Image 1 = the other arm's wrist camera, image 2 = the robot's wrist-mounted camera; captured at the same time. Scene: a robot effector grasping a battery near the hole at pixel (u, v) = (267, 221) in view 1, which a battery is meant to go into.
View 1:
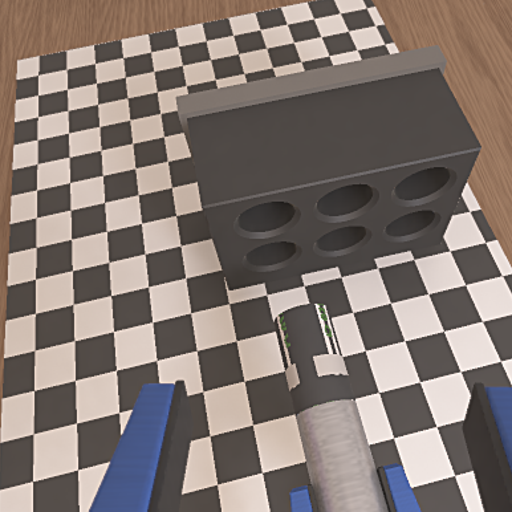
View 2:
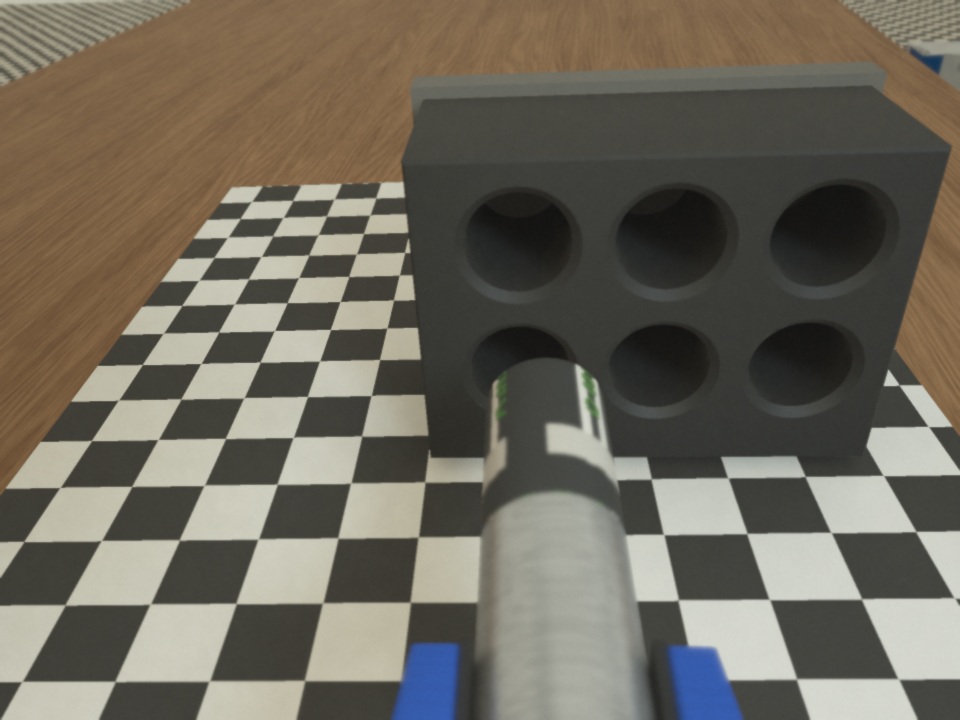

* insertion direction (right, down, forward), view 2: [0.04, -0.55, 0.83]
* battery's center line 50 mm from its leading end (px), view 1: (339, 459)
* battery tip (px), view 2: (544, 405)
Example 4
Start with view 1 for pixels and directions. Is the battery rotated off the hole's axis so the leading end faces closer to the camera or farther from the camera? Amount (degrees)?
farther, 1 degree
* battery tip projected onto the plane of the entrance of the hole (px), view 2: (541, 311)
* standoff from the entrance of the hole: 33.9 mm
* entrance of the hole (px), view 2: (517, 247)
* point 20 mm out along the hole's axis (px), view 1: (278, 267)
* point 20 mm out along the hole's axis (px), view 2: (517, 295)
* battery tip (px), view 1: (300, 315)
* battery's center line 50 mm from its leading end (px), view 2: (558, 637)
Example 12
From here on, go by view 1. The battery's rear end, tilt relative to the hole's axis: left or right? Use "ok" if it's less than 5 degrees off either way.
ok
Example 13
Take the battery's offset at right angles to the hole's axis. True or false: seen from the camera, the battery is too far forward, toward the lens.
False
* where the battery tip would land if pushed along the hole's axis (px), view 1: (281, 237)
